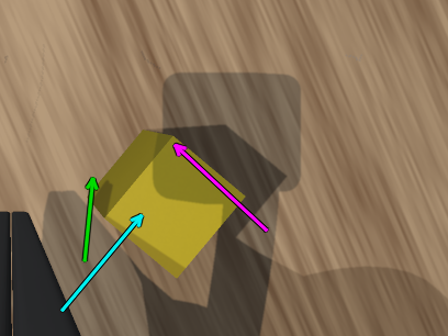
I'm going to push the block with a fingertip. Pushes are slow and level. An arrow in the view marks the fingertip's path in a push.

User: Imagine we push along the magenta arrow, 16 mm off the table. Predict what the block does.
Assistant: It slides, and turns counterclockwise by about 30° (seen from above).
